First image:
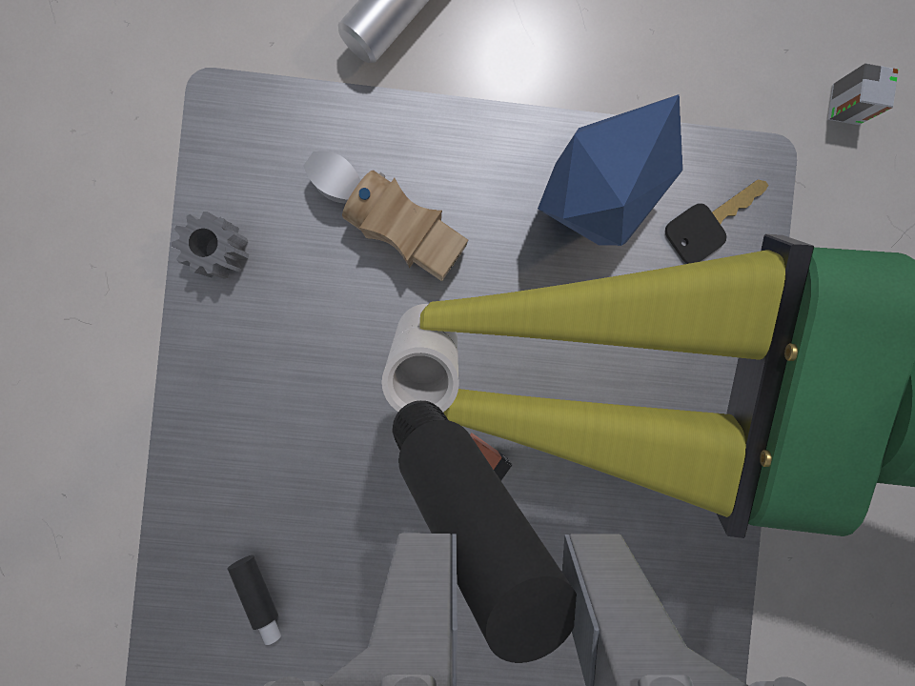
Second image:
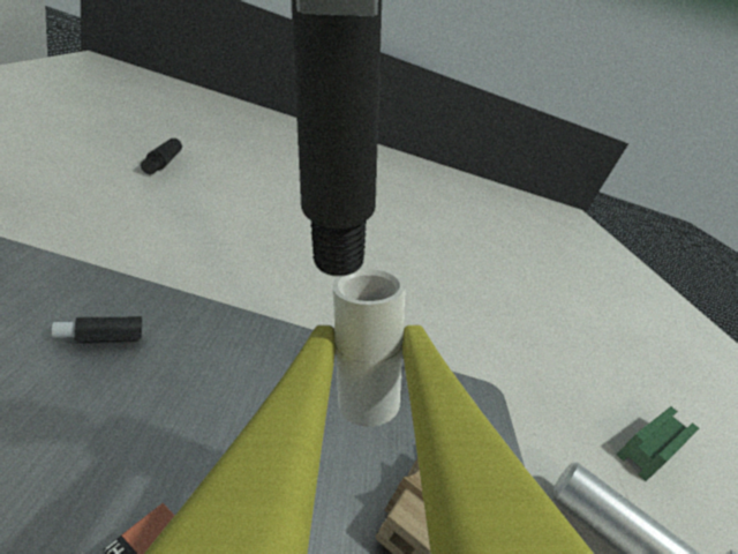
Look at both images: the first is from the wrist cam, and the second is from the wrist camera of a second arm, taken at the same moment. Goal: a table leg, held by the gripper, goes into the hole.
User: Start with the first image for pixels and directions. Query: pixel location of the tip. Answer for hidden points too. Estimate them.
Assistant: (418, 424)
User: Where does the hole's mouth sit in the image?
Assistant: (420, 383)
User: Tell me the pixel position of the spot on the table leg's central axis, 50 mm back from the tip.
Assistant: (473, 518)
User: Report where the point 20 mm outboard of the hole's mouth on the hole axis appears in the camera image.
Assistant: (416, 411)
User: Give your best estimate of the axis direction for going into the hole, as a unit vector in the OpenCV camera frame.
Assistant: [-0.01, -0.31, 0.95]
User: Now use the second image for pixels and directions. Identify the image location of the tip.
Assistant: (338, 259)
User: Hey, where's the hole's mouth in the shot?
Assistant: (369, 284)
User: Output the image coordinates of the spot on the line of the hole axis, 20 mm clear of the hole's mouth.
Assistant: (369, 225)
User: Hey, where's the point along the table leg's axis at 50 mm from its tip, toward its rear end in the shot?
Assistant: (337, 97)
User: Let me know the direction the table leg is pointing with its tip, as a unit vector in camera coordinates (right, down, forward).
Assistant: [-0.04, 0.69, 0.72]
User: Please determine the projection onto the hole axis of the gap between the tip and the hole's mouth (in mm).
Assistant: 8.9 mm
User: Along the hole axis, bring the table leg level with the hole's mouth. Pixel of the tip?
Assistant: (339, 284)
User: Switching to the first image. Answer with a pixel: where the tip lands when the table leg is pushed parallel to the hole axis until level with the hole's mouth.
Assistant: (420, 411)
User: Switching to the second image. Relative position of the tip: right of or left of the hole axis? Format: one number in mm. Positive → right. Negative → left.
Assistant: -9.2
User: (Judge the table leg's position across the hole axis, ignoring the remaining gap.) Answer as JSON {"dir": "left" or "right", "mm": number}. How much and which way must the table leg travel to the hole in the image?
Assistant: {"dir": "right", "mm": 9.2}
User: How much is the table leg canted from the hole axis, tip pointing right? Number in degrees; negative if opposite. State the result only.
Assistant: -2
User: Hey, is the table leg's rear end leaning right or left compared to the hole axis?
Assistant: Right
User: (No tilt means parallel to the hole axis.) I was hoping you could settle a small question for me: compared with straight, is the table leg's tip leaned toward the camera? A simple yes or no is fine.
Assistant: No
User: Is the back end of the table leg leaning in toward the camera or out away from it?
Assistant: toward
